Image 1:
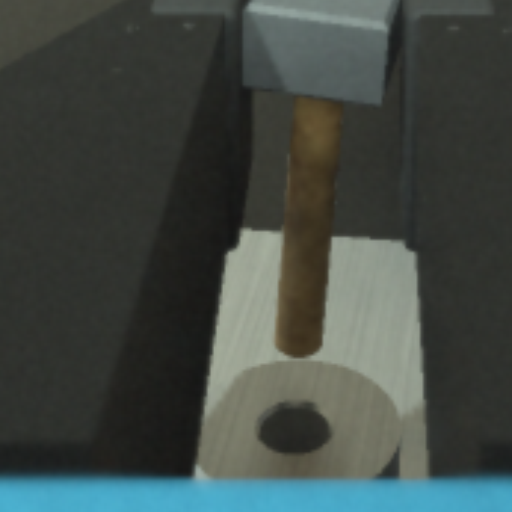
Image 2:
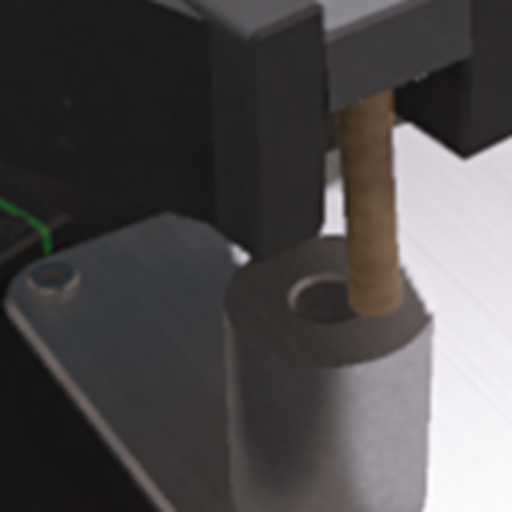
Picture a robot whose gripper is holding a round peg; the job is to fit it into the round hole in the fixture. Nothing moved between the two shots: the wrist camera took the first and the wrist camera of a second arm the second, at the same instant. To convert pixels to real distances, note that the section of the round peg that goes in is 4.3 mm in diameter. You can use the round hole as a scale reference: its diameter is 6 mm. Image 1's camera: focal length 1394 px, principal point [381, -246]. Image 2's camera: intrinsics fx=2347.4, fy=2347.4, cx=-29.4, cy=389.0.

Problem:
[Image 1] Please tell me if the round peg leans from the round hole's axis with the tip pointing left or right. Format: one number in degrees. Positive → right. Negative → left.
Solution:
-4
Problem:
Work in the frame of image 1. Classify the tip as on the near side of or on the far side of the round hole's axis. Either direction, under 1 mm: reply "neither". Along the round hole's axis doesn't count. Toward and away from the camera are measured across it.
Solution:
Far side
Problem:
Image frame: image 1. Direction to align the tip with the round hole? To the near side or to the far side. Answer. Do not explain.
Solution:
Near side
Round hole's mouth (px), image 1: [295, 426]
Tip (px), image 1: [297, 346]
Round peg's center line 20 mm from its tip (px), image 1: [315, 138]
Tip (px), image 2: [375, 303]
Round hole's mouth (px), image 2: [329, 298]
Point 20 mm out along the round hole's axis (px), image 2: [328, 106]
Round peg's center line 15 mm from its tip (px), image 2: [367, 164]
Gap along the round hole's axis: 3.4 mm
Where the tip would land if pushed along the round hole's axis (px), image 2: [375, 334]
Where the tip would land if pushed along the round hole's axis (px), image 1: [297, 380]
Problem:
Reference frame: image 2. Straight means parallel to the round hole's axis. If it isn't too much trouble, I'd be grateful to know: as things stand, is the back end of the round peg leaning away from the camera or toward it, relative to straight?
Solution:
Toward
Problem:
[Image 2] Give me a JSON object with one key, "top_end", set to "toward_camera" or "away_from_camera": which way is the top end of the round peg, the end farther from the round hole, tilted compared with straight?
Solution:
{"top_end": "toward_camera"}
